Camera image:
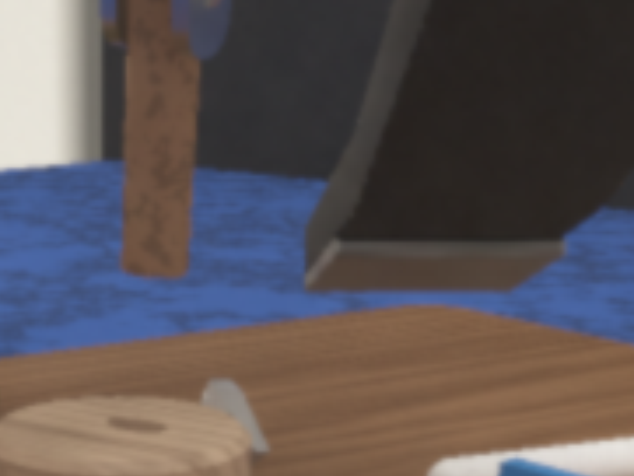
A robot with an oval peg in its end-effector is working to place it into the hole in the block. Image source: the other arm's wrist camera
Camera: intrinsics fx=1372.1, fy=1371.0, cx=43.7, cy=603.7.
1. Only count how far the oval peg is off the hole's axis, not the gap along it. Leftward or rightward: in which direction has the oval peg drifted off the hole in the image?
Rightward

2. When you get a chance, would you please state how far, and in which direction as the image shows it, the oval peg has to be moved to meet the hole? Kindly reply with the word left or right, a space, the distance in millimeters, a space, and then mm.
left 3 mm

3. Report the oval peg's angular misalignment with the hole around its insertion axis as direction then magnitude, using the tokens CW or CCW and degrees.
CCW 29

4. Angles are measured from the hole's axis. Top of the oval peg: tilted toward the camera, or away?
Toward

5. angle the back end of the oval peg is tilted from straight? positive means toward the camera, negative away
+11°
